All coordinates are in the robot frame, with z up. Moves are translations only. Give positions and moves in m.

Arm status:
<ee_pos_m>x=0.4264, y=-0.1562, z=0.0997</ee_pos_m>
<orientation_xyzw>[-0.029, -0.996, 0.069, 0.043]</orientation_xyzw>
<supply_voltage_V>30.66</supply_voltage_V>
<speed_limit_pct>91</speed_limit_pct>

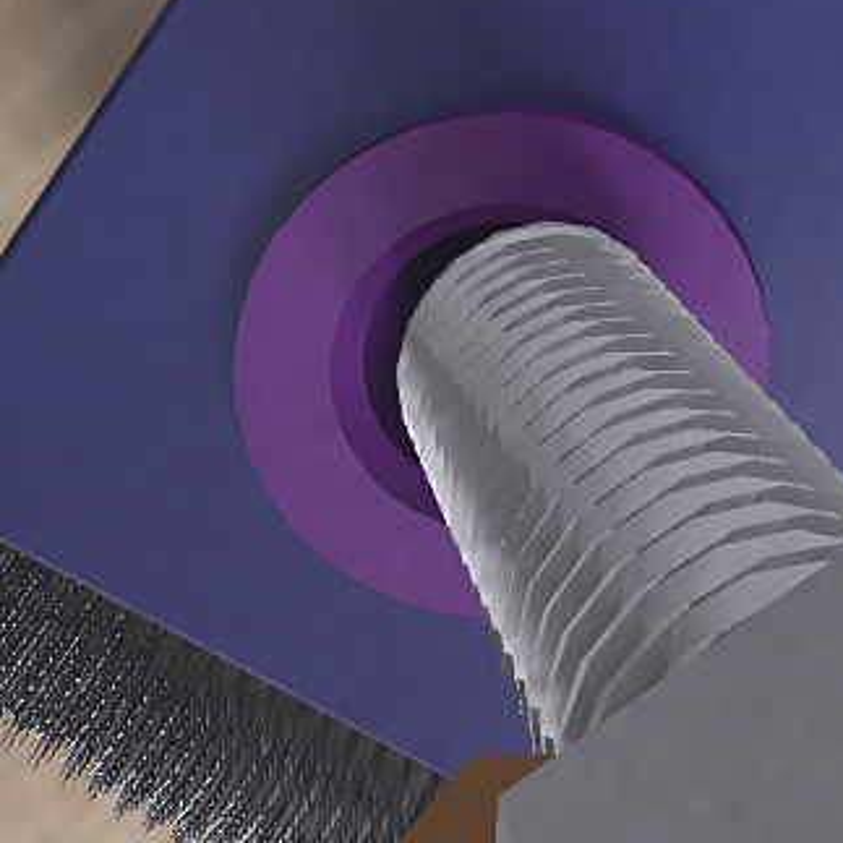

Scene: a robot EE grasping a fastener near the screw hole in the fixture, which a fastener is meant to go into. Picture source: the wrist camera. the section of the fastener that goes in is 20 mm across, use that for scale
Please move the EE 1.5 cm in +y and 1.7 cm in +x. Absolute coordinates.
x=0.4434, y=-0.1412, z=0.0997
